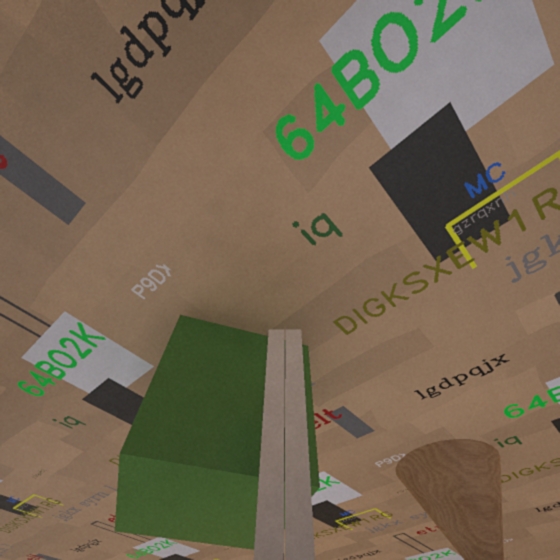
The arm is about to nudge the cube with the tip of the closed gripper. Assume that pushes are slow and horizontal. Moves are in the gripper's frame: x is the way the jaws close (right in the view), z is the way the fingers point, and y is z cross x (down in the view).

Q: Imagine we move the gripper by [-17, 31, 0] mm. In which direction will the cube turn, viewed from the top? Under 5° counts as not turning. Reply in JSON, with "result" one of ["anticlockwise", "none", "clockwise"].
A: {"result": "none"}

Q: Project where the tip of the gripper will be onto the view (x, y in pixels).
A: [237, 403]

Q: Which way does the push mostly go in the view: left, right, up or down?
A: down

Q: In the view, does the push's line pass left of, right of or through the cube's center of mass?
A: Through it
